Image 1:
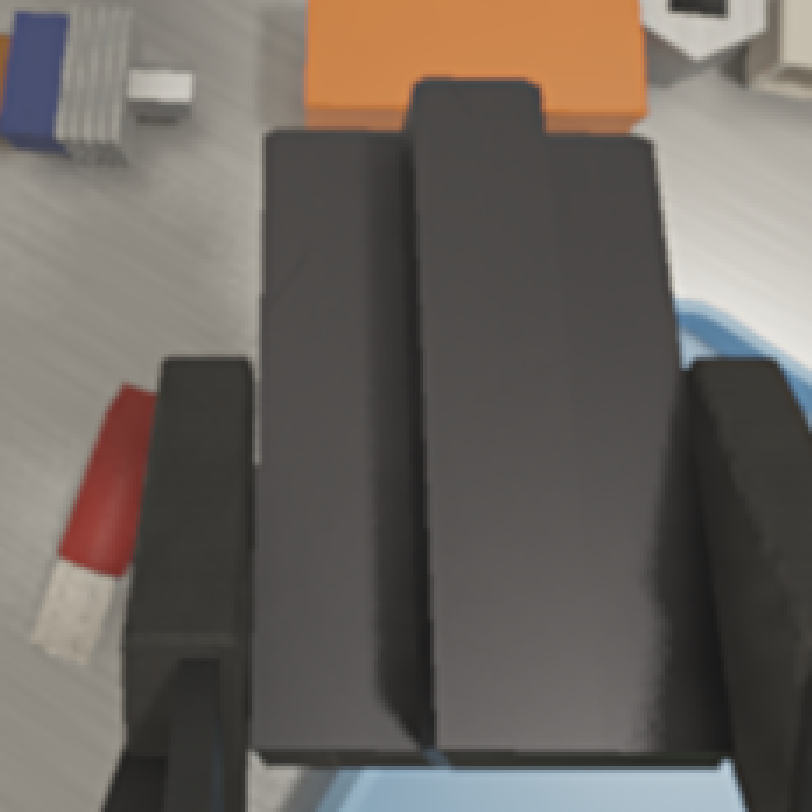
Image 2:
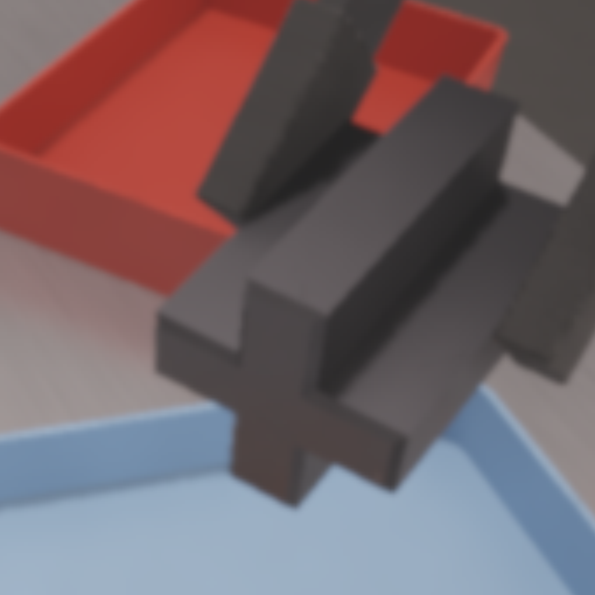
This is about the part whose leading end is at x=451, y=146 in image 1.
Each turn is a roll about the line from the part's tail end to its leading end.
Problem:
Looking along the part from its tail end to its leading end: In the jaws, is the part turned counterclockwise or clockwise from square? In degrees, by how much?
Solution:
Clockwise, 2 degrees
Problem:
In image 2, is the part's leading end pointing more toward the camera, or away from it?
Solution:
Toward
